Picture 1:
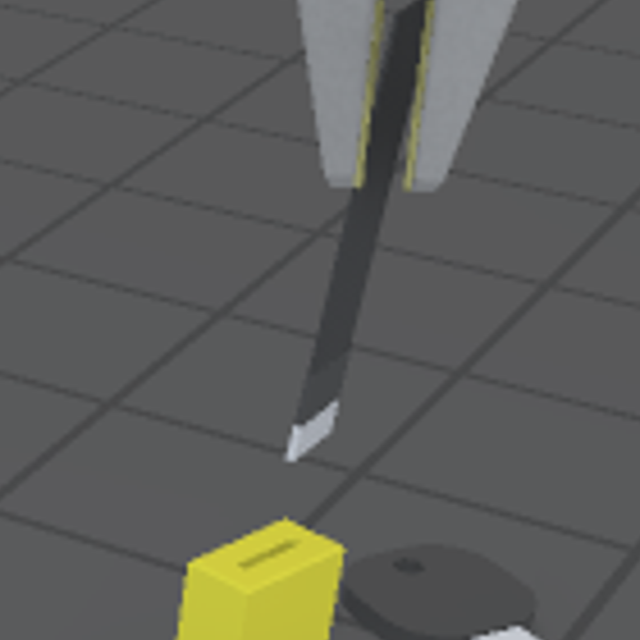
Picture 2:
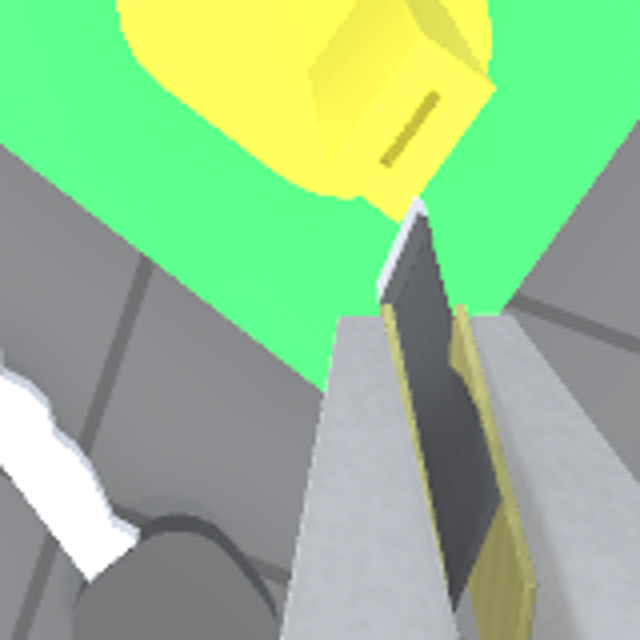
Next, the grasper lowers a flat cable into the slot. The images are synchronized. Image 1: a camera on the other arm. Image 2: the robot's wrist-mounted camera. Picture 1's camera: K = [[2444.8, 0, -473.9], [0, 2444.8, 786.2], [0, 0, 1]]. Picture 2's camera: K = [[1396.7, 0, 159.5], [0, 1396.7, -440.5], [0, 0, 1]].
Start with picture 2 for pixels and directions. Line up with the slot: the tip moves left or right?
Right
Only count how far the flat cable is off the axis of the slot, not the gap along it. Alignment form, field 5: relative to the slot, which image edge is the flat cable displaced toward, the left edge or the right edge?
Left edge
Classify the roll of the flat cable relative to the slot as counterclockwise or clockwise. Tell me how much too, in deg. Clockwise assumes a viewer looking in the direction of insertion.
Counterclockwise, 11.5 deg
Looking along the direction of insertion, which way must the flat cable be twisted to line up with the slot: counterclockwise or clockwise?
clockwise
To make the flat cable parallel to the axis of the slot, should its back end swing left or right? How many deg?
Right, 1.5 deg
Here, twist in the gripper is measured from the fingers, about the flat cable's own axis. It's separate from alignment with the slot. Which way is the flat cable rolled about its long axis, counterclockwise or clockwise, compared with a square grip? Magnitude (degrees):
Clockwise, 25.0 deg
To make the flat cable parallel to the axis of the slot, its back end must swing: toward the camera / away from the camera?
Away
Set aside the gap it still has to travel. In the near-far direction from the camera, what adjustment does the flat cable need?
Move it nearer the camera.
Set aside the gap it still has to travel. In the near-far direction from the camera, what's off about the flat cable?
It's too far from the camera.
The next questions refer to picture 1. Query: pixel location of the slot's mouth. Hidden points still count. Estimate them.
(267, 552)
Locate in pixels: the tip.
(308, 444)
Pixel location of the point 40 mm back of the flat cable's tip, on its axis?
(399, 74)
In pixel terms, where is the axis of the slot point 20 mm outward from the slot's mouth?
(296, 375)
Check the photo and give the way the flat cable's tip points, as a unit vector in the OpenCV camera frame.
[0.01, 0.75, 0.66]
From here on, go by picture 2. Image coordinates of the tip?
(400, 242)
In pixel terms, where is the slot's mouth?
(411, 130)
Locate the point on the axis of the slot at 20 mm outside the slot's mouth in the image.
(447, 225)
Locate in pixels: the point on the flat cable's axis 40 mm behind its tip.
(450, 497)
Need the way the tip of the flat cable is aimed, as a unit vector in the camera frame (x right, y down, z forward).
[0.10, 0.14, 0.98]
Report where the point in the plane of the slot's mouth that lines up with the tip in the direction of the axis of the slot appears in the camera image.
(385, 193)
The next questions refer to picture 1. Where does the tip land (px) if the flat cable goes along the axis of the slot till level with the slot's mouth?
(294, 529)
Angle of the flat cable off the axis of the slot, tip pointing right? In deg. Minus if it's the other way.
-3.2
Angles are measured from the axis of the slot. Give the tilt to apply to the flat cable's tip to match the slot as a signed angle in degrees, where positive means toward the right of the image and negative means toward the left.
+3.2°
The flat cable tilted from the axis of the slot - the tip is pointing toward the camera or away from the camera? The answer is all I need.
Away
